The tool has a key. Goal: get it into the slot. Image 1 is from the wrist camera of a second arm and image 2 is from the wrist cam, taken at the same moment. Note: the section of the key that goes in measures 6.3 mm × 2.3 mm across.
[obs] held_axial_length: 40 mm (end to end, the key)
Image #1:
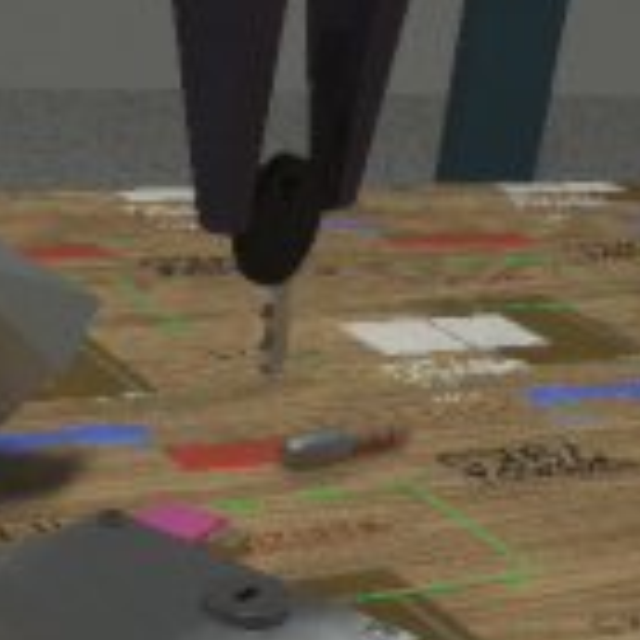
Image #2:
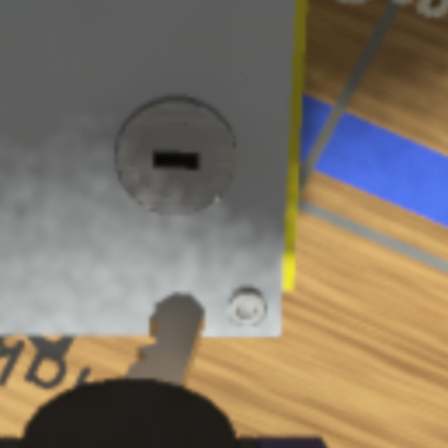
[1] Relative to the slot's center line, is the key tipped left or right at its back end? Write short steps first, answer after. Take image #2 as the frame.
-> Tip at [183, 301]
20 mm back along its center line: [147, 400]
If it were straight, that would be at [189, 391]
The difference has a component of 42.9 px left
At about 9.46 px/mm, that's 42.9 / 9.46 = 4.5 mm
Its back end leans asin(4.5 / 20) = 13° that way, so its tip points right
So: left
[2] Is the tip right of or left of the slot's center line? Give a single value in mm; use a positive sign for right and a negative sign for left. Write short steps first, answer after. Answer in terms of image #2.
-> Tip at [183, 301], slot at [176, 160]
Gap along the axis ≈ 44.3 mm
Pushed straight in, it lands at [173, 157]
Its miss has a component of 2.9 px left
Scale that way ≈ 6.85 px/mm
Offset = 2.9 / 6.85 = 0.4 mm
So: -0.4
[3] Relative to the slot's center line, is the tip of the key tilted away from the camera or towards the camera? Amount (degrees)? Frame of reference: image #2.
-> towards, 3°
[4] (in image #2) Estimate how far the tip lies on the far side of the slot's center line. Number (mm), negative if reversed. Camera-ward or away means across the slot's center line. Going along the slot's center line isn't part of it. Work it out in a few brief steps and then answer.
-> Image #2: tip at [183, 301], slot at [176, 160]
Image #1: tip at [271, 373], slot at [246, 594]
Let g be the gap along the axis, d the offset away from image #2's camera, and s the offset to the right in image #2
s ≈ -0.4 mm
In image #2 it looks 16.6 mm out along the axis: 0.38 g + 0.92 d = 16.6
In image #1 it looks 40.0 mm out along the axis: 0.91 g - 0.21 d + 0.37 s = 40.0
Solving: g = 44.1 mm, d = -0.2 mm
So: -0.2
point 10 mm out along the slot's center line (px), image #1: [252, 547]
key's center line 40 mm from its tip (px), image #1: [282, 158]
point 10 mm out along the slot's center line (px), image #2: [178, 187]
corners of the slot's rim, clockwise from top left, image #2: [153, 151], [199, 151], [198, 169], [153, 168]
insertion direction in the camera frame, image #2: [0.00, -0.31, 0.95]
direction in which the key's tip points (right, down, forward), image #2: [0.22, -0.37, 0.90]
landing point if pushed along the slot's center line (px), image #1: [243, 594]
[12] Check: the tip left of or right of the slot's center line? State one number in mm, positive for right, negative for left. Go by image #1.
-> -0.6
